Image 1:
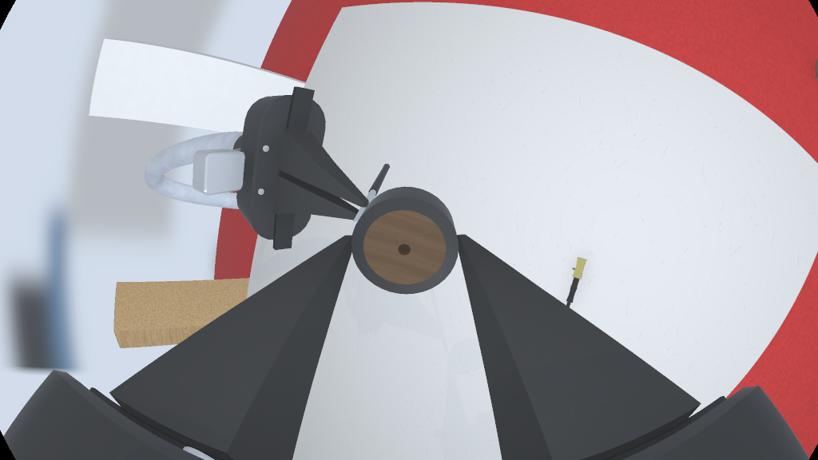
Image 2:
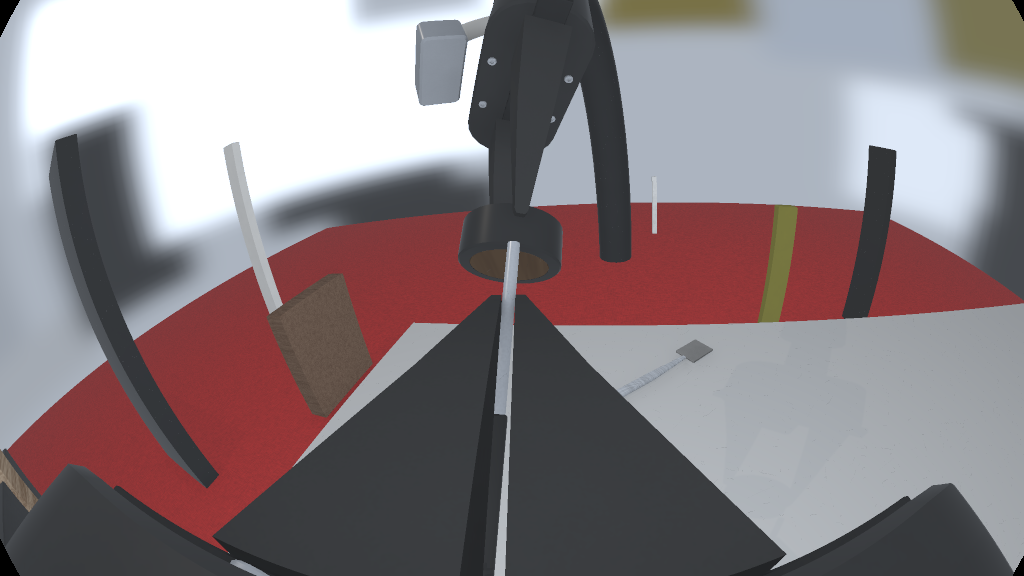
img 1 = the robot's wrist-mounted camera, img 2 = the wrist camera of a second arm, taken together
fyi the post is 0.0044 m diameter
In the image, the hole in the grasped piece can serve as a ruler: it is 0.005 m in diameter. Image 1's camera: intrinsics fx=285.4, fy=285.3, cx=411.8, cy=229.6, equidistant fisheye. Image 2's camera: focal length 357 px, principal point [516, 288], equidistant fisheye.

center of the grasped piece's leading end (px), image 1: [406, 232]
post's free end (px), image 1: [355, 225]
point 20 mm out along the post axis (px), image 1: [346, 244]
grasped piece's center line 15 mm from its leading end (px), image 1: [404, 247]
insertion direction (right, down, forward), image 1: [0.01, -0.38, 0.92]
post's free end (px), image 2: [513, 243]
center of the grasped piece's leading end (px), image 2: [509, 266]
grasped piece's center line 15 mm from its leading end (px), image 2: [512, 234]
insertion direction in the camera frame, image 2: [-0.08, 0.93, -0.35]
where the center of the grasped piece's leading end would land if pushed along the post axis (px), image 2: [508, 270]
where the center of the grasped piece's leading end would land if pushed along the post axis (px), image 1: [406, 231]
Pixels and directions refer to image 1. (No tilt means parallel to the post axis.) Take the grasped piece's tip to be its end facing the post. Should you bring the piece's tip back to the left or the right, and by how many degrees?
The left, 2°
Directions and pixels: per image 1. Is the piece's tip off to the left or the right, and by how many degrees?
The right, 2°
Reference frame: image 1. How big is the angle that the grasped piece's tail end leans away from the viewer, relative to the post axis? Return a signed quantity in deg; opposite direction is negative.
1
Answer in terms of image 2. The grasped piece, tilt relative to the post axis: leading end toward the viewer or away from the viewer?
away
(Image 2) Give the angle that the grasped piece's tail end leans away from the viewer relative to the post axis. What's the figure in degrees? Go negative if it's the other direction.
-2
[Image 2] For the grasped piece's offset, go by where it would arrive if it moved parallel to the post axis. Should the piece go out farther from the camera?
No
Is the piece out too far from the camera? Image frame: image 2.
Yes
